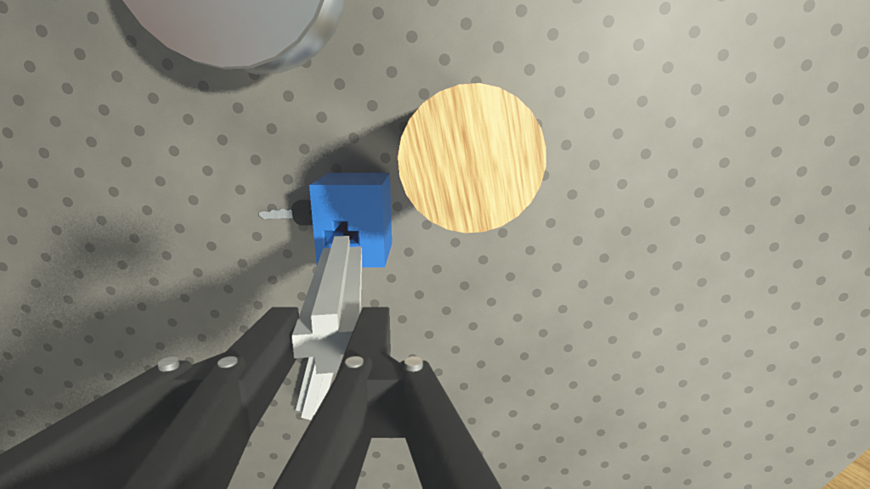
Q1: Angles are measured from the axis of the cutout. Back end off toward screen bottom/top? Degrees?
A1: Toward screen top, 3°
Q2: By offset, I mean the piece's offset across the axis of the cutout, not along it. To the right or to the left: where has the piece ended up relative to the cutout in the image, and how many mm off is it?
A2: To the right, 7.0 mm
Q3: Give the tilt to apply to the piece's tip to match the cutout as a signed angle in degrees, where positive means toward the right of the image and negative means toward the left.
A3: +9°
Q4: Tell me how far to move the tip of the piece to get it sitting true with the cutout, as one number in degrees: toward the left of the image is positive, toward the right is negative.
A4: -9°
